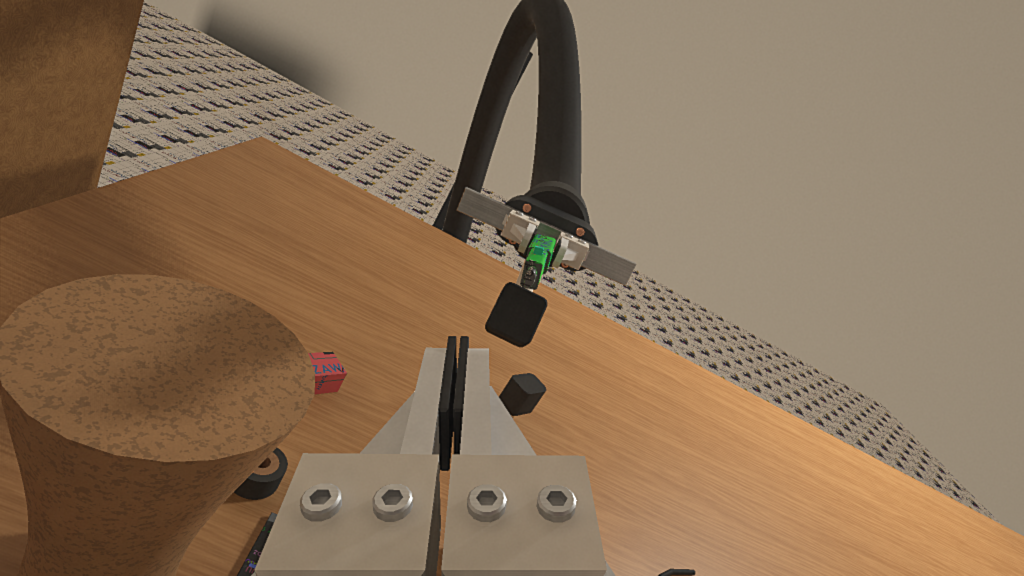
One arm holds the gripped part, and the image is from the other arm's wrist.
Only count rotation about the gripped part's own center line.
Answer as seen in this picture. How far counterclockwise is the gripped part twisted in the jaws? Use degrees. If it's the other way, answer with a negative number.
+11

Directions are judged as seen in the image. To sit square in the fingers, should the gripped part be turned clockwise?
yes

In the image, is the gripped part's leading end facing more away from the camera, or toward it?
toward

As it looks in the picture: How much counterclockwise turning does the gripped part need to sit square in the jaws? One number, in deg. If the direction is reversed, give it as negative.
-11
